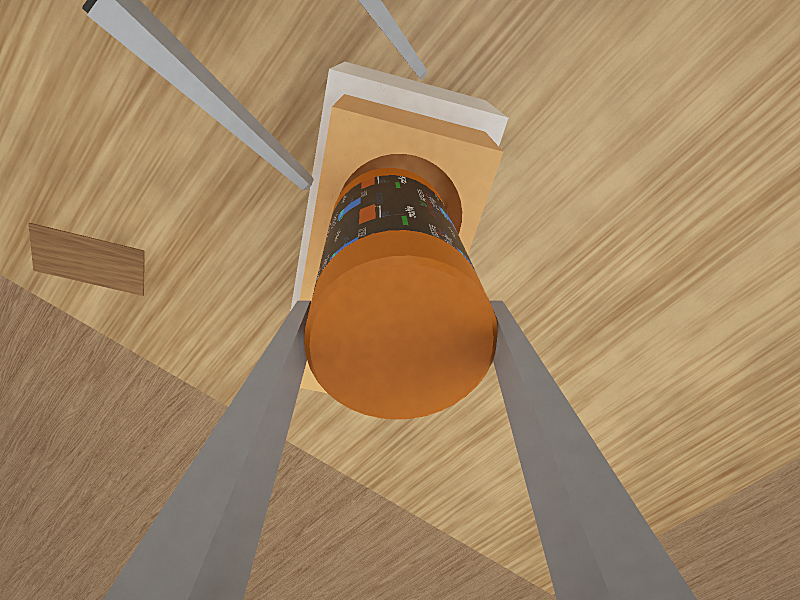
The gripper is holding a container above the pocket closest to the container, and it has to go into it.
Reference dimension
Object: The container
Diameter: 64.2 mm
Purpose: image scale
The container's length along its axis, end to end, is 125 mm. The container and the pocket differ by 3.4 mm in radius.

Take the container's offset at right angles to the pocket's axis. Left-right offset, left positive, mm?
5.4 mm
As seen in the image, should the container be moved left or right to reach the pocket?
Right
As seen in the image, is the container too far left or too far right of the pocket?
Too far left
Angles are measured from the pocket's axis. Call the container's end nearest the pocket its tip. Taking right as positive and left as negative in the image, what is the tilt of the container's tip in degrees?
-3°
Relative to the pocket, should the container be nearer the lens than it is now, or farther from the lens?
Nearer
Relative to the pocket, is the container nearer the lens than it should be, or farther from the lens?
Farther
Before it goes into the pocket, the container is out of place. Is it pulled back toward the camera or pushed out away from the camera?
Pushed out
